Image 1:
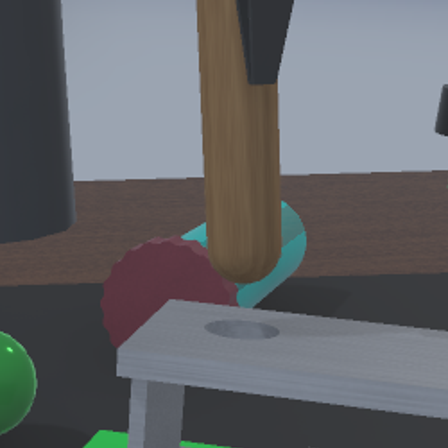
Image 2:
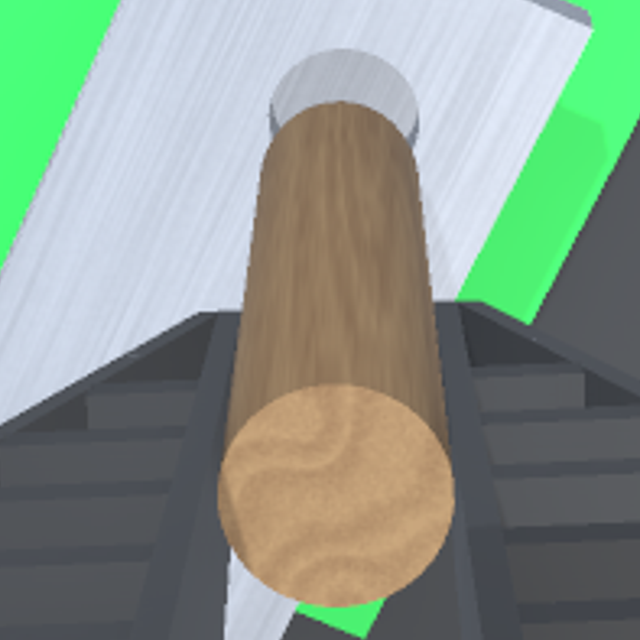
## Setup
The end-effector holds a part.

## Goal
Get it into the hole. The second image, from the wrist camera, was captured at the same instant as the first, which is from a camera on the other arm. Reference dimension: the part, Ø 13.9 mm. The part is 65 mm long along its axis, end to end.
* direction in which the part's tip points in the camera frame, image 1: [0.06, 0.93, 0.36]
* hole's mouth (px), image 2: [344, 119]
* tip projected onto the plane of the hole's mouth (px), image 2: [342, 118]
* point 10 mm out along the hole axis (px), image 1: [246, 277]
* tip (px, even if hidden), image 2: [339, 157]
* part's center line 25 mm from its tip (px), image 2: [338, 254]
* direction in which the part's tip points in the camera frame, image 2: [0.00, -0.14, 0.99]
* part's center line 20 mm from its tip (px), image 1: [241, 174]
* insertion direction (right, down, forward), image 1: [-0.06, 0.93, 0.38]

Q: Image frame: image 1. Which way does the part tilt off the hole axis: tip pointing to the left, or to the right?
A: right

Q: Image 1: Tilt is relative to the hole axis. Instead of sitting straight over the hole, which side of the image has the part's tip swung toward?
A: Right
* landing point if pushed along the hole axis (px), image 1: [241, 329]
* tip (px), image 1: [245, 282]
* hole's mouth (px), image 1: [242, 329]
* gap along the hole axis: 9.0 mm
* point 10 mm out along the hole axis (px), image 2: [340, 163]

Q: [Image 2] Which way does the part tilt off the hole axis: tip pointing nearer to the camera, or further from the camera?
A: further
